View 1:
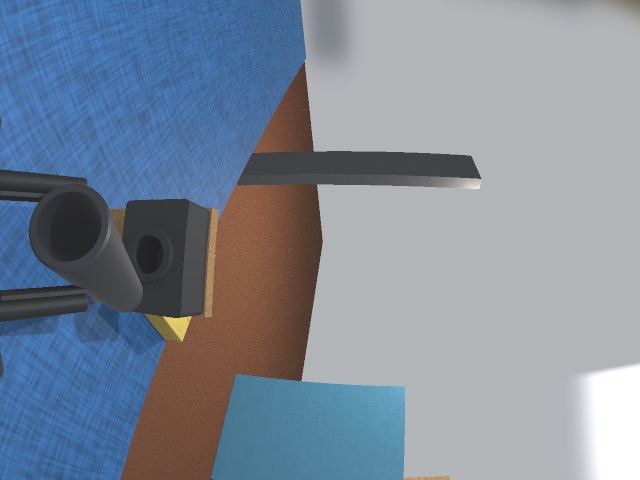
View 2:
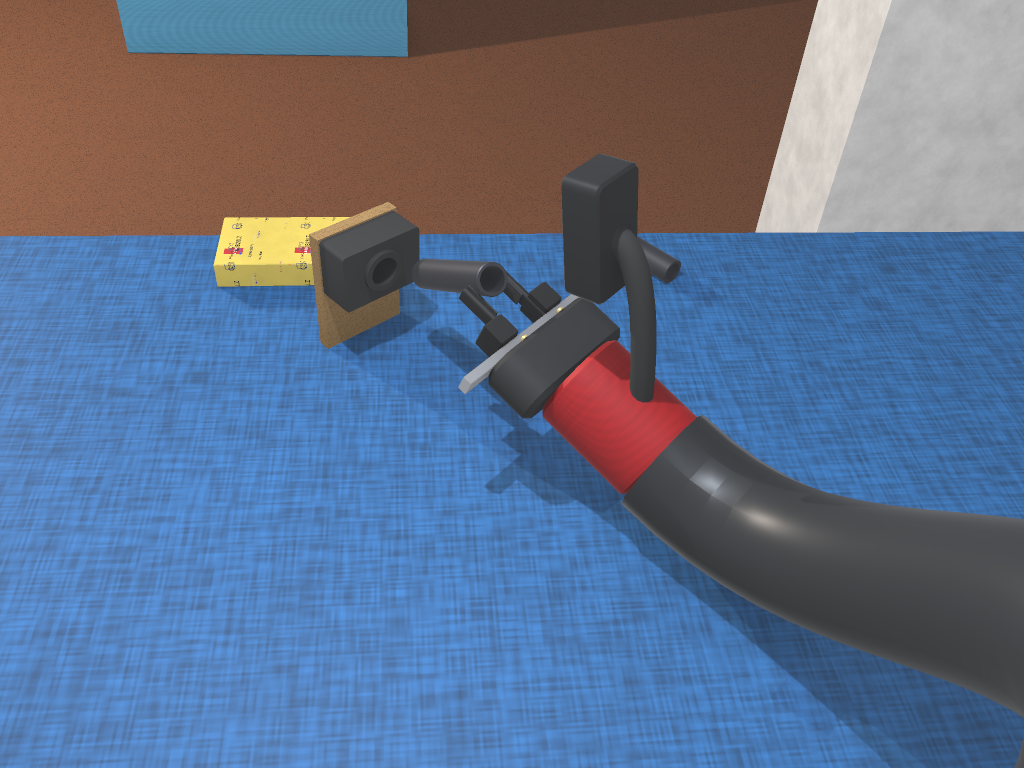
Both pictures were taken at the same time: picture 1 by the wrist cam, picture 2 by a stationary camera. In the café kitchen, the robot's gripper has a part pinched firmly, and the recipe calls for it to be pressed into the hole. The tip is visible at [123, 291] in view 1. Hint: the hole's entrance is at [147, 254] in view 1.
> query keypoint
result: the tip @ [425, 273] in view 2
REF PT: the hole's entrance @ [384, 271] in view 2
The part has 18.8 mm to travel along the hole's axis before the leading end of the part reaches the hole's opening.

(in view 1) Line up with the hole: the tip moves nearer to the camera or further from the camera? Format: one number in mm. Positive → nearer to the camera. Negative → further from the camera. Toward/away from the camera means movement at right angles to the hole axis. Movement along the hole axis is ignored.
0.4

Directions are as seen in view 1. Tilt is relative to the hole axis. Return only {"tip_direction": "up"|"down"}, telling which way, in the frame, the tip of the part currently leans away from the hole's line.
{"tip_direction": "down"}

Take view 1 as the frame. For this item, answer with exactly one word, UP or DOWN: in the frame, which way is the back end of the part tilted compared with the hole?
UP

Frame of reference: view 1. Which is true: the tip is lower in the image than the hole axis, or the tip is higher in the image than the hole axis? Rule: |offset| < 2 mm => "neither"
Lower

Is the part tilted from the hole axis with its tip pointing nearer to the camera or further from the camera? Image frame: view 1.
Further

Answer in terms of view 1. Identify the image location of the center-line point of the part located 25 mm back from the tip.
[116, 283]

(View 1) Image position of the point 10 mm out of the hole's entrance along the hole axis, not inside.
[136, 252]

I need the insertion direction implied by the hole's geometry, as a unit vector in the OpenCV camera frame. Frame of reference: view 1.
[0.13, 0.13, 0.98]

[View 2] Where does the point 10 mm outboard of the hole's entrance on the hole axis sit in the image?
[394, 278]

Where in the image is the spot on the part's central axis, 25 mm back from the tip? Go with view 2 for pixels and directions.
[440, 275]

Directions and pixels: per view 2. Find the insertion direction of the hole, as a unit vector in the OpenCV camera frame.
[-0.68, -0.52, 0.51]

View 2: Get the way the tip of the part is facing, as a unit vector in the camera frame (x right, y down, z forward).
[-0.46, -0.13, 0.88]

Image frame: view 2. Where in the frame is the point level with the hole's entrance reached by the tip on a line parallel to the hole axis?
[408, 261]

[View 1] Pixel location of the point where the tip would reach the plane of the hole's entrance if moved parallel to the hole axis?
[144, 292]

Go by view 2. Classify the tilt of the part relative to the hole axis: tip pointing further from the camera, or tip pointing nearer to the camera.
Further

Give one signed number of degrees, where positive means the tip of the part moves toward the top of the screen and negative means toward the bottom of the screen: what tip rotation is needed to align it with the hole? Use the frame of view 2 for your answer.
11

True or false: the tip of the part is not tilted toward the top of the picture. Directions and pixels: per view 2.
True
